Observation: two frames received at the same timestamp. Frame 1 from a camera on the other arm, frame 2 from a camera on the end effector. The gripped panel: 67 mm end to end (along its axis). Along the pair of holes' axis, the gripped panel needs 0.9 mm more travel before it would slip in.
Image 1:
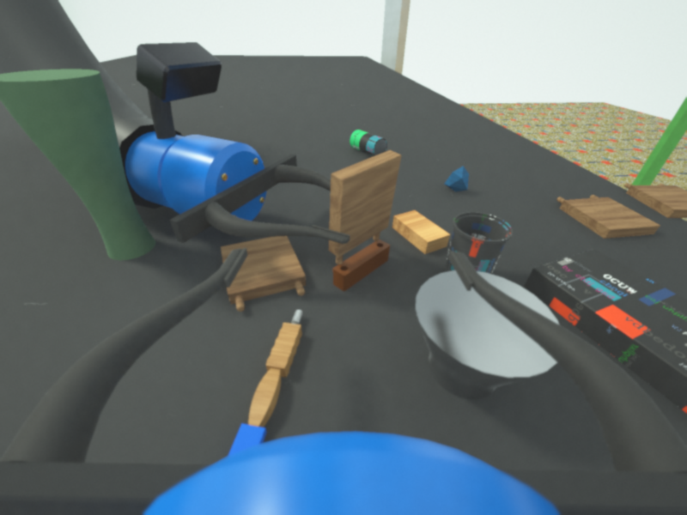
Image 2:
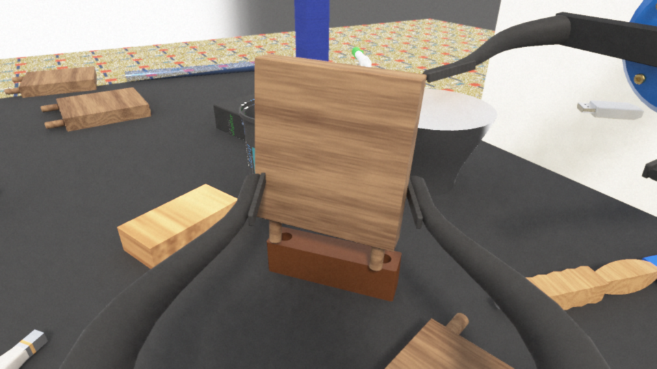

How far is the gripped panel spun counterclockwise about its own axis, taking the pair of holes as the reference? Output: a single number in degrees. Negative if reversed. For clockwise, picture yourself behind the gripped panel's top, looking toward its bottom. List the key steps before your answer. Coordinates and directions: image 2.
Across its bottom, its midline runs from (270, 239) to (381, 269)
Matched to the pair of holes, that would run from (269, 240) to (381, 268)
So it's rolled about 1° clockwise
So: -1
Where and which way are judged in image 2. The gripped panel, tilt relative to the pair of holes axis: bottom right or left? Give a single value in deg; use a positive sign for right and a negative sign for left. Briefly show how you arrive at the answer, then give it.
Bottom at (323, 253)
50 mm back along its center line: (334, 121)
If it were straight, that would be at (324, 125)
The difference has a component of 9.5 px right
At about 3.25 px/mm, that's 9.5 / 3.25 = 2.9 mm
Its top leans asin(2.9 / 50) = 3° that way, so its bottom points left
So: -3
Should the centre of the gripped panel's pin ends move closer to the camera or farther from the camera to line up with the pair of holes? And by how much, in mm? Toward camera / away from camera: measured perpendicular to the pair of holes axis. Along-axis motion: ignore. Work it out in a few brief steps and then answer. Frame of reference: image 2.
Image 2: bottom at (323, 253), pair of holes at (332, 247)
Image 1: bottom at (358, 250), pair of holes at (363, 256)
Let g be the gap along the axis, d the offset away from image 2's camera, and s the offset to the right in image 2
s ≈ -3.4 mm
In image 2 it looks -2.5 mm out along the axis: 0.78 g + 0.62 d + 0.01 s = -2.5
In image 1 it looks -3.6 mm across the axis (right is positive): 0.94 d - 0.35 s = -3.6
Solving: g = 0.9 mm, d = -5.1 mm
So: farther, 5.1 mm
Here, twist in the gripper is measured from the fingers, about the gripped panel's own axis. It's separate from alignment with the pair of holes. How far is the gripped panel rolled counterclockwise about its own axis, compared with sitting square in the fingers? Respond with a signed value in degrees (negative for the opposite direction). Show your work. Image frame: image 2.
Across its bottom, its midline runs from (270, 239) to (381, 269)
Square in the fingers, that would run from (263, 250) to (382, 257)
So it's rolled about 20° clockwise
So: -20
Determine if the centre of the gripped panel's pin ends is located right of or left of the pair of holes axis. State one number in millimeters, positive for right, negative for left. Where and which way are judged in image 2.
-3.4
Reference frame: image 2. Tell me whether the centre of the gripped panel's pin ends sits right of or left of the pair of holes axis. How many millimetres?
left, 3.4 mm
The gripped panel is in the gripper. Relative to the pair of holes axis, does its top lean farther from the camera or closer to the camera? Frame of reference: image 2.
farther
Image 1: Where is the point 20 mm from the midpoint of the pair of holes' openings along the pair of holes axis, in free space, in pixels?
(364, 232)
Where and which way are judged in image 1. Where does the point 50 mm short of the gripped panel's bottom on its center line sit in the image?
(365, 189)
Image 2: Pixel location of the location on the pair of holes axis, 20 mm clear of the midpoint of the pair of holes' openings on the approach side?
(333, 202)
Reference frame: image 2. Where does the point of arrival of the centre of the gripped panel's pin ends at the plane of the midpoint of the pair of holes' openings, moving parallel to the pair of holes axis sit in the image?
(323, 255)
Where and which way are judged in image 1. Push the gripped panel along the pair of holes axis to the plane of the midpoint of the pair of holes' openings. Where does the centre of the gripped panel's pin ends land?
(358, 251)
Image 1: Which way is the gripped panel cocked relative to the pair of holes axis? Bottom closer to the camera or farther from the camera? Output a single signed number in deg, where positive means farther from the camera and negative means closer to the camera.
5
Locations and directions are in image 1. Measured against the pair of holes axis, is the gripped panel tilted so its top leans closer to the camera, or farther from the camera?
closer
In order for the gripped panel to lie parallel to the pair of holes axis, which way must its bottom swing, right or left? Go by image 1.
right
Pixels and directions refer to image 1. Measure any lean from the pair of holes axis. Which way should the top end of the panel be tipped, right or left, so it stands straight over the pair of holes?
It should be tipped left.
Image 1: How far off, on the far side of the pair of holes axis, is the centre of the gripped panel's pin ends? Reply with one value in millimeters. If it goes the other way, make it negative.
5.1
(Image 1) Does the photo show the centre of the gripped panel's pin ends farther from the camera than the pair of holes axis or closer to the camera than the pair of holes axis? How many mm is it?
farther, 5.1 mm
